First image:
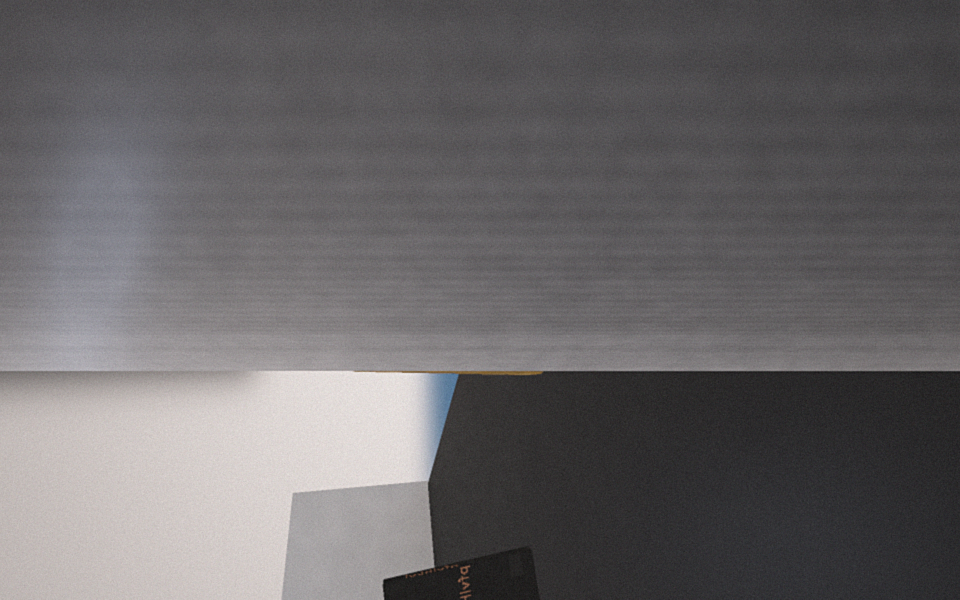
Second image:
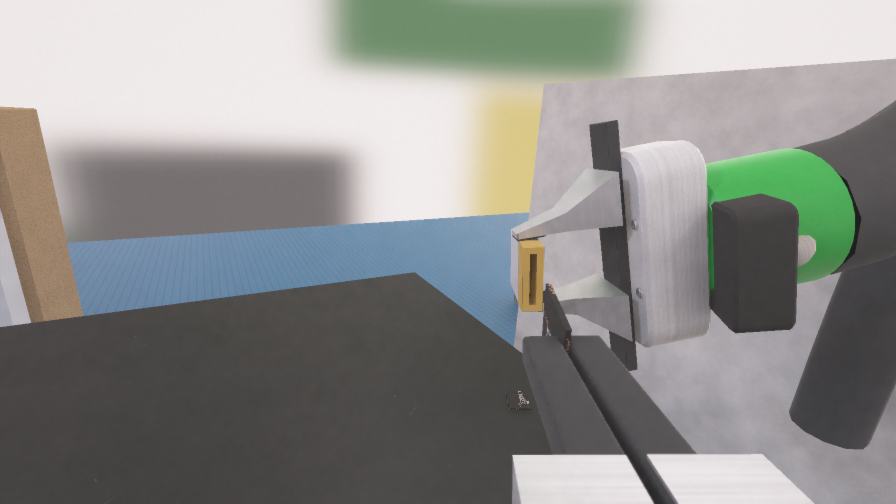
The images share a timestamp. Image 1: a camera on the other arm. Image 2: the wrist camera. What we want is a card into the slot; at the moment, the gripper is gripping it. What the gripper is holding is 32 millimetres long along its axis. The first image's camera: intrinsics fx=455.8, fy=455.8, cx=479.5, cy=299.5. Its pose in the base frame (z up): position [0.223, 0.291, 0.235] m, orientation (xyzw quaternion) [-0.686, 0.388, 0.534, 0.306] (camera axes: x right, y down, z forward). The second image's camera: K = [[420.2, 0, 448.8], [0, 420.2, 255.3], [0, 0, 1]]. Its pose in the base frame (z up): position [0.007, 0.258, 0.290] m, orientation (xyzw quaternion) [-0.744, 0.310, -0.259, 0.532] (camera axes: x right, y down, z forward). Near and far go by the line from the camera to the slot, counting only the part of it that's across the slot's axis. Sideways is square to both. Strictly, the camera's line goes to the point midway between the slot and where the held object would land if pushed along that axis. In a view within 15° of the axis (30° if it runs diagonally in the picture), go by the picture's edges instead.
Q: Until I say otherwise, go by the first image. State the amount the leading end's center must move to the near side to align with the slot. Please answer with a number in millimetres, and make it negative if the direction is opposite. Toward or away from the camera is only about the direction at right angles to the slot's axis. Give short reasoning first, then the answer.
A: The first image: leading end at (458, 563), slot at (445, 372)
The second image: leading end at (546, 309), slot at (533, 279)
Let g be the gap along the axis, d the offset away from the first image's camera, and s the offset to the right in the first image
s ≈ 3.0 mm
In the first image it looks 30.2 mm out along the axis: 1.0 g + 0.03 d = 30.2
In the second image it looks -1.2 mm across the axis (right is positive): -0.92 d - 0.39 s = -1.2
Solving: g = 30.2 mm, d = 0.0 mm
Final answer: 0.0

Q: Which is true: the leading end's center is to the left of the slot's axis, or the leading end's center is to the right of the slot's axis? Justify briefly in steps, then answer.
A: Leading end at (458, 563), slot at (445, 372)
Gap along the axis ≈ 30.2 mm
Pushed straight in, it lands at (462, 373)
Its miss has a component of 17.5 px right
Scale that way ≈ 5.81 px/mm
Offset = 17.5 / 5.81 = 3.0 mm
Final answer: right

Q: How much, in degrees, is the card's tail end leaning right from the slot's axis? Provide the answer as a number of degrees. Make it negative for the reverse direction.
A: 10
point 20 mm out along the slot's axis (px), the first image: (441, 496)
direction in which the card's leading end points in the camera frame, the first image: [-0.15, -0.97, 0.17]
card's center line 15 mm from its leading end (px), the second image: (554, 331)
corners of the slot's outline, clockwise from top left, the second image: (530, 254), (537, 253), (535, 305), (528, 305)
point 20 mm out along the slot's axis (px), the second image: (541, 294)
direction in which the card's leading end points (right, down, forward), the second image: [0.01, -0.41, 0.91]
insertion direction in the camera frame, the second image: [0.02, -0.25, 0.97]
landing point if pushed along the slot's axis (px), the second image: (533, 286)
